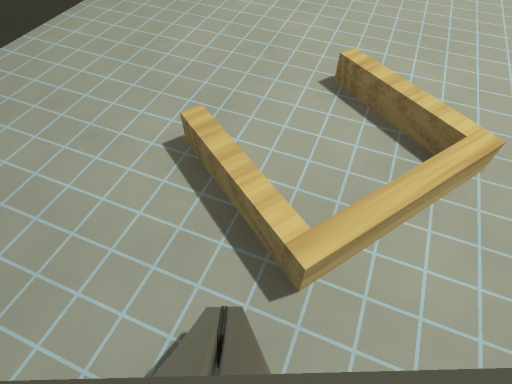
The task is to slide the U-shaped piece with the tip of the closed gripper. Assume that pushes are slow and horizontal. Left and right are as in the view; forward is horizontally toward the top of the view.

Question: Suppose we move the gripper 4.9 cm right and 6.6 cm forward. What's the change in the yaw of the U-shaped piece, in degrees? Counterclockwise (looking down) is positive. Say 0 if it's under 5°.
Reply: 0
